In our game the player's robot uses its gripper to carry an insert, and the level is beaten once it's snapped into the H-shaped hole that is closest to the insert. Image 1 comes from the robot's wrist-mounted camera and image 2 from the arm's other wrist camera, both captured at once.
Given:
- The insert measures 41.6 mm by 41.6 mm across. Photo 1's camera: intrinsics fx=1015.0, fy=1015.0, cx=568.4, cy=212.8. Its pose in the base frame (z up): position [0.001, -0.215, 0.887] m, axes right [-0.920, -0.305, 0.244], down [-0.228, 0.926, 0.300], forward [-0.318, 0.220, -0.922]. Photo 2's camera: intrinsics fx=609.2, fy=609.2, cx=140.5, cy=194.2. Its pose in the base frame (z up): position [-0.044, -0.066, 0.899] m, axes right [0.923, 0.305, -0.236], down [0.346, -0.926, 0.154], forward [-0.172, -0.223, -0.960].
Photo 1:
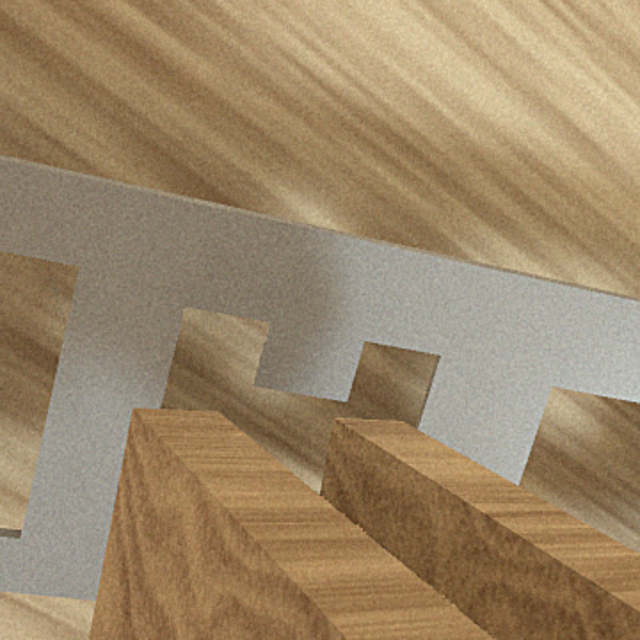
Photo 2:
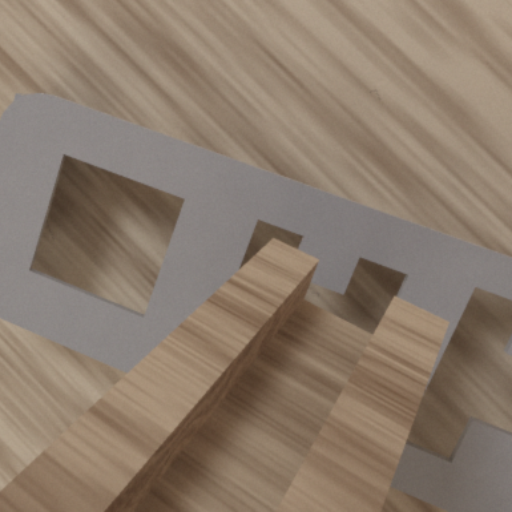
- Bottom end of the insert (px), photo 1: (250, 550)
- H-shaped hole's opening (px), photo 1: (286, 444)
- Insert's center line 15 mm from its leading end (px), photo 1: (284, 587)
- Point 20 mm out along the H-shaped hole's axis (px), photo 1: (285, 509)
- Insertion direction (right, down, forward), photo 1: [-0.24, -0.30, 0.92]
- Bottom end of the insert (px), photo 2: (327, 343)
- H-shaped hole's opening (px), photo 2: (303, 314)
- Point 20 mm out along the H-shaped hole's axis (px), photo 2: (305, 341)
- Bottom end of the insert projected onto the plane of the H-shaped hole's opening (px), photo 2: (322, 308)
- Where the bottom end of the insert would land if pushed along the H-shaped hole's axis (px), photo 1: (257, 460)

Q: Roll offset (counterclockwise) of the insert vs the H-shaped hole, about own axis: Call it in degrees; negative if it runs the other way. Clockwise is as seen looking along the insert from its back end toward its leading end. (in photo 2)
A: 0.7

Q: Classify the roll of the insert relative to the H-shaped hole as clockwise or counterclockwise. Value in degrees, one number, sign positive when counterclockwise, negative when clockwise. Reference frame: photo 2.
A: 0.7

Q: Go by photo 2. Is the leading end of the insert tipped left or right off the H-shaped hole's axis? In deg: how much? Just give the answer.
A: 22.0° right

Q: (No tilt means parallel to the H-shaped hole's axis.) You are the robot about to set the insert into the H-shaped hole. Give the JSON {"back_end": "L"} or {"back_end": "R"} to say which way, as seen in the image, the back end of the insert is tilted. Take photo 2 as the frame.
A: {"back_end": "L"}

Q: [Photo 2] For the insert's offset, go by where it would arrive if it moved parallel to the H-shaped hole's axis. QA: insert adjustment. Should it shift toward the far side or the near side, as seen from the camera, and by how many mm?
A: Far side, 1.7 mm

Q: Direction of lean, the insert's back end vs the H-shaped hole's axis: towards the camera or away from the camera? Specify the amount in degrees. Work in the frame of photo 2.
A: 8.3° away

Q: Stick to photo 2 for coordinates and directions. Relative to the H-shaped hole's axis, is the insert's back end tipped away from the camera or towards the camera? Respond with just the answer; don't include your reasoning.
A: Away

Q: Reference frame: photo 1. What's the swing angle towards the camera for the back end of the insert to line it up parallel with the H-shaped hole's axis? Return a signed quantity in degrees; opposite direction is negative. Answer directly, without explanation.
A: -13.9

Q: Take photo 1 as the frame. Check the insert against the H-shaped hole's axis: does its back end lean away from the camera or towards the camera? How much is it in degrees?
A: 13.9° towards

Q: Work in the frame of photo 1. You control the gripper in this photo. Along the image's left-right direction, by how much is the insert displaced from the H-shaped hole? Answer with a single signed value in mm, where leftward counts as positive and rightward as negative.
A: +4.8 mm

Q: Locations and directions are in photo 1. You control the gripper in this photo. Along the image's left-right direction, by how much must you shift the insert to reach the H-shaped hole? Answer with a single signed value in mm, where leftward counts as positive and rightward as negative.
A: -4.8 mm
